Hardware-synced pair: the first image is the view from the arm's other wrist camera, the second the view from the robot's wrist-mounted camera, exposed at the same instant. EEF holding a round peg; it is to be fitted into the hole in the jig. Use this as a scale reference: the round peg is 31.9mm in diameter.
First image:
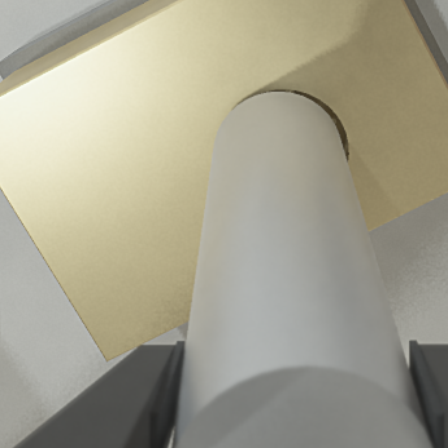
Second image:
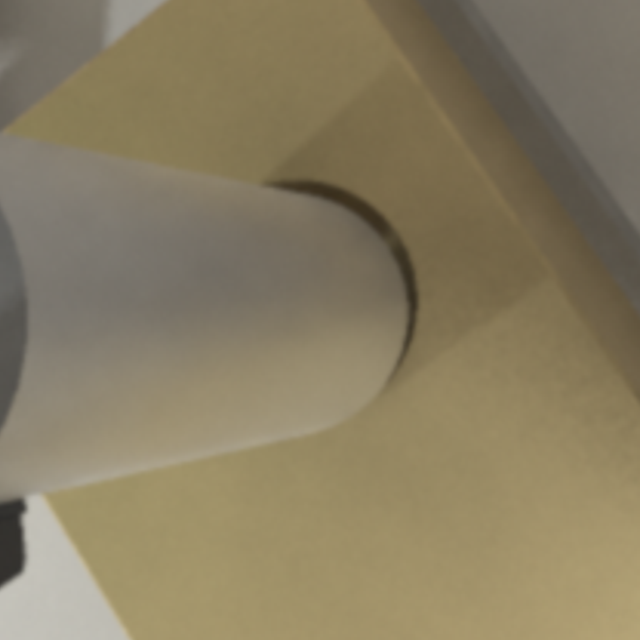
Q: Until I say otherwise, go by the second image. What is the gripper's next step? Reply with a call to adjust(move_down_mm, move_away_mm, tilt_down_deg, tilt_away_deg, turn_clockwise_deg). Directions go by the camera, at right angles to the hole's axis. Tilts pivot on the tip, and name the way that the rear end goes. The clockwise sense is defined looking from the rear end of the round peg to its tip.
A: adjust(-1.5, -0.6, 2, 0, 0)
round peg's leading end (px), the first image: [277, 153]
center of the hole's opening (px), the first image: [284, 152]
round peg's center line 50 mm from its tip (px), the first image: [284, 241]
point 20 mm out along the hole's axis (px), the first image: [283, 181]
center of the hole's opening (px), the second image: [291, 302]
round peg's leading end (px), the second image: [283, 315]
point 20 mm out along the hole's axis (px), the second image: [246, 309]
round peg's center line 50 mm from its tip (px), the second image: [150, 316]
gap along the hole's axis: 2.6 mm
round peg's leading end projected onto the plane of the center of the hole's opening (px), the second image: [288, 314]
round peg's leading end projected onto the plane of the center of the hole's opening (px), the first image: [277, 150]
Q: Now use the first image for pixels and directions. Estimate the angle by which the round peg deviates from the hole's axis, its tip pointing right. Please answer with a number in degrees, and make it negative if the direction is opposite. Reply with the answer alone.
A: -3
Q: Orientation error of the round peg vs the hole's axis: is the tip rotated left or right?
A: left
